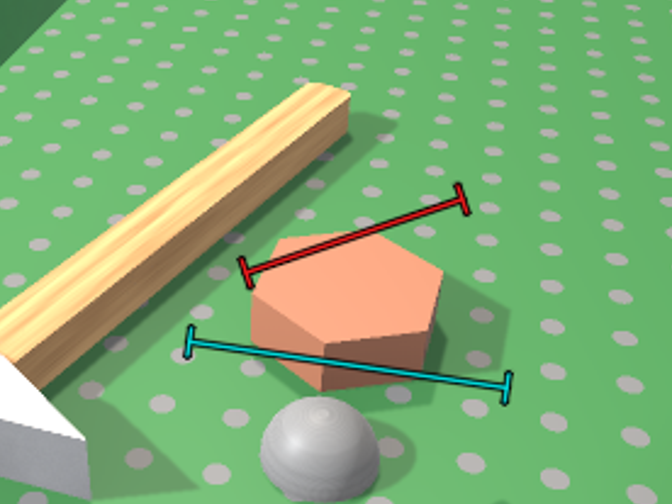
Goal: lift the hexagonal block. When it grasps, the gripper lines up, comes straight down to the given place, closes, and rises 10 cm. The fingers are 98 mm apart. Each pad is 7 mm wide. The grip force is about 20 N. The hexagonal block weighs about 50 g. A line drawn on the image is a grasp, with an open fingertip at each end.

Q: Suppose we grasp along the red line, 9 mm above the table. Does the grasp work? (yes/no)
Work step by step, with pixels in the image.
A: Open fingertips: [245, 272] and [462, 199]
Way in: clear.
The fingers overlap it by 12 mm from their tips.
They only catch its edge, so the first finger pushes it aside.
Answer: no
